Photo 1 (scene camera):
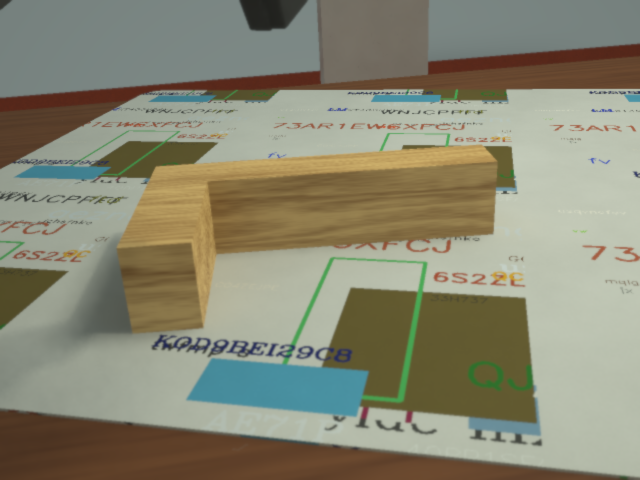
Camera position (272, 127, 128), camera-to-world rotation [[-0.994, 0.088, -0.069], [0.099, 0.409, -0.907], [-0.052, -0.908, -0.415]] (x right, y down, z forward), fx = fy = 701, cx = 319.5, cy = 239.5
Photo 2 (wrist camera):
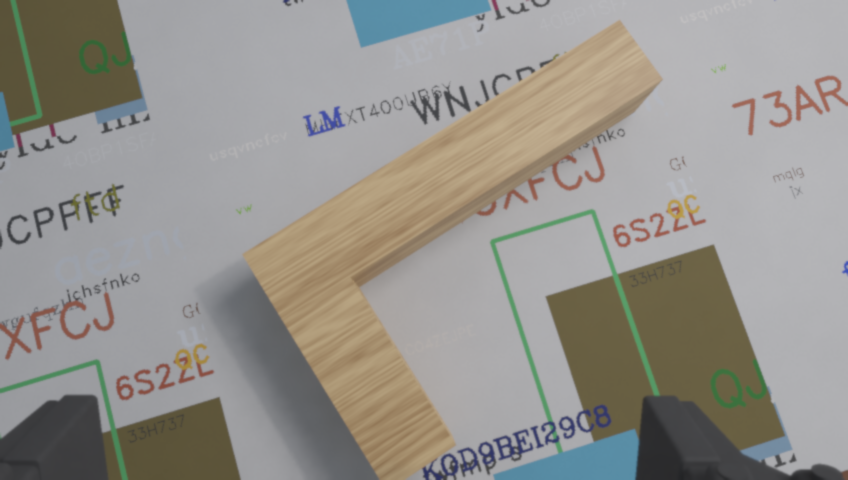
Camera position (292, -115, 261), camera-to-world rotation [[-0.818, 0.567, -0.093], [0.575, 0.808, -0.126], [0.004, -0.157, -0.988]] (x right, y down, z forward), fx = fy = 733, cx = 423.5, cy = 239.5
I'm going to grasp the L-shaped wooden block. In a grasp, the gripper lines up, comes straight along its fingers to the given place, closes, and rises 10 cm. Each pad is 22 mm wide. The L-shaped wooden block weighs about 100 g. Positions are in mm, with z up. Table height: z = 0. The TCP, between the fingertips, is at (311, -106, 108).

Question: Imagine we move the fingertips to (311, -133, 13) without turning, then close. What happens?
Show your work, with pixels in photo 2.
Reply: Open fingertips: (181, 345) and (504, 346)
Their height above the table: 13 mm
Way in: clear.
The fingers overlap it by 27 mm from their tips.
Width at the pads: 44 mm
Once gripped, the pads press on it head-on.
Weight: about 100 g
Center of mass: (431, 235)
The pads can hold that.
Answer: It's held firmly, and lifts cleanly.

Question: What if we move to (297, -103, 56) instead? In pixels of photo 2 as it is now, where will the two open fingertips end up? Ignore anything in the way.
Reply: (233, 402) and (628, 403)

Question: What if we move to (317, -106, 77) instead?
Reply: (137, 447) and (580, 448)

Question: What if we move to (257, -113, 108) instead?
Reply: (307, 270) and (818, 271)

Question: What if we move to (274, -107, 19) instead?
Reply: (315, 345) and (645, 346)

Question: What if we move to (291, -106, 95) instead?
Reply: (204, 388) and (690, 389)

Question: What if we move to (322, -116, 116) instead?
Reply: (6, 444) and (568, 445)

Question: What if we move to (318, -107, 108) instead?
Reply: (73, 467) and (607, 467)
